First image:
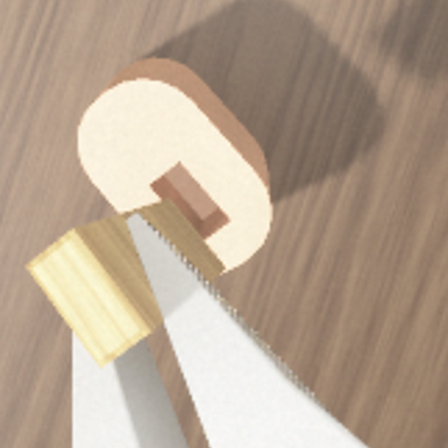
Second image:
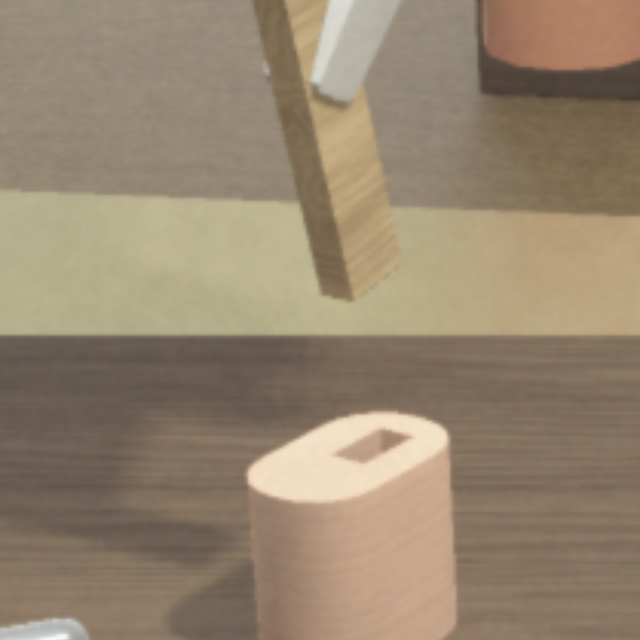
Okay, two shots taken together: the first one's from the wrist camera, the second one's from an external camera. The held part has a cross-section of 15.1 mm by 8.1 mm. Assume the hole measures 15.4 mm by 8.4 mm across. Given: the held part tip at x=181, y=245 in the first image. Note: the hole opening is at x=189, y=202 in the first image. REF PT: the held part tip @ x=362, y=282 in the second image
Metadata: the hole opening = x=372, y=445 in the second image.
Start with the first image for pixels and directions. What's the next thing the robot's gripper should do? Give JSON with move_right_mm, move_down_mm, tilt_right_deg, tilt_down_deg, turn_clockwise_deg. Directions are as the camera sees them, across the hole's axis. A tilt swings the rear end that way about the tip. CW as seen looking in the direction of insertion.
{"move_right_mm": 0.1, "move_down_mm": 0.1, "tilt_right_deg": 6, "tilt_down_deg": 9, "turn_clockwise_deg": 0}
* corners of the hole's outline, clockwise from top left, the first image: x=148, y=185, x=179, y=161, x=231, y=220, x=199, y=244
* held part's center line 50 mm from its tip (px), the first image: x=126, y=275
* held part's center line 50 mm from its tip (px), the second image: x=309, y=48
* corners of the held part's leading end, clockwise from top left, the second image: x=328, y=297, x=371, y=263, x=396, y=268, x=354, y=302
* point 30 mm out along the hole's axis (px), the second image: x=364, y=303
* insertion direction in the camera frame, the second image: [0.01, 0.94, 0.35]
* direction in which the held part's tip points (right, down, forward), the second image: [0.14, 0.87, 0.48]
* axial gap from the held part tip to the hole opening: 34 mm
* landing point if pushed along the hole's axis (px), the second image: x=372, y=445
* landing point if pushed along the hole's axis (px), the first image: x=189, y=202
